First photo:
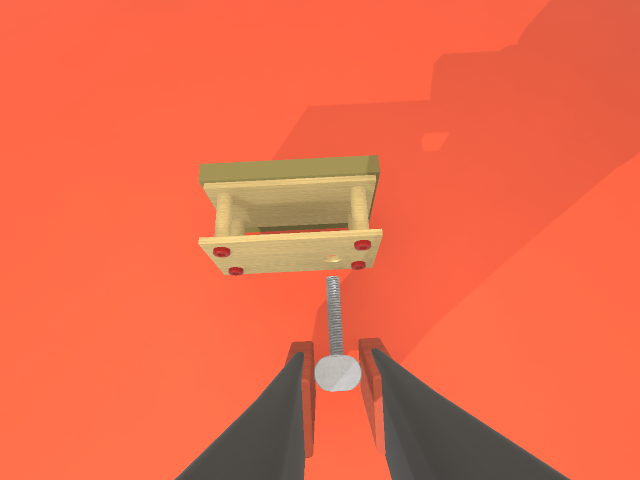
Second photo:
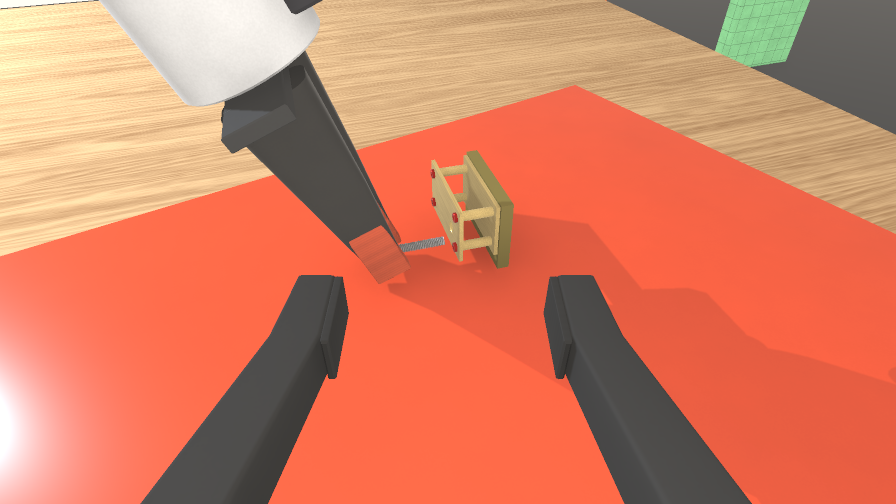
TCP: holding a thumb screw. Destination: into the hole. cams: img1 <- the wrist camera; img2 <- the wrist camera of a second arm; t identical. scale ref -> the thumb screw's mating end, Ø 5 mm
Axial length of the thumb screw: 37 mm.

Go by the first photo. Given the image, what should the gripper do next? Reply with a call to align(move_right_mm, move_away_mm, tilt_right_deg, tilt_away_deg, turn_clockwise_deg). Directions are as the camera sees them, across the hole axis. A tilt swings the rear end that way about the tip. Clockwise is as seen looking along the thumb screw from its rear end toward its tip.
align(0.5, -8.1, 0, 0, 0)
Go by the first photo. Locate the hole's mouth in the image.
[332, 258]
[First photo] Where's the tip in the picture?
[332, 277]
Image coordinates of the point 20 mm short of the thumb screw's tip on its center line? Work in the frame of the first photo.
[335, 335]
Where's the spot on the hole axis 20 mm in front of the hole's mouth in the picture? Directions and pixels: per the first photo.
[336, 318]
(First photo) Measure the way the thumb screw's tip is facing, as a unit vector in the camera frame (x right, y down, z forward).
[-0.04, -0.92, 0.39]
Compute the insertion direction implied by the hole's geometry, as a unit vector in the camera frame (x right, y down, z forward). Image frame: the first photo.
[-0.04, -0.92, 0.39]
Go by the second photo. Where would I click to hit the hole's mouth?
[451, 227]
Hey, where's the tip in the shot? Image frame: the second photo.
[443, 240]
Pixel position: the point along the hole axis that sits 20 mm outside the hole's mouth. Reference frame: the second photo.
[414, 233]
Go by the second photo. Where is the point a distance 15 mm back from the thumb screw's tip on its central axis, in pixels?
[416, 245]
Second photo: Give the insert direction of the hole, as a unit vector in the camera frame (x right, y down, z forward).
[0.96, -0.18, 0.21]
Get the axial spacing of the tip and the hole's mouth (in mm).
4.2
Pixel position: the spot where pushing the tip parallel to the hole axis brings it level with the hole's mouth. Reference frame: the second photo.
[451, 239]
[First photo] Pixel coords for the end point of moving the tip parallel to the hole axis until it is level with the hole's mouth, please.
[331, 266]
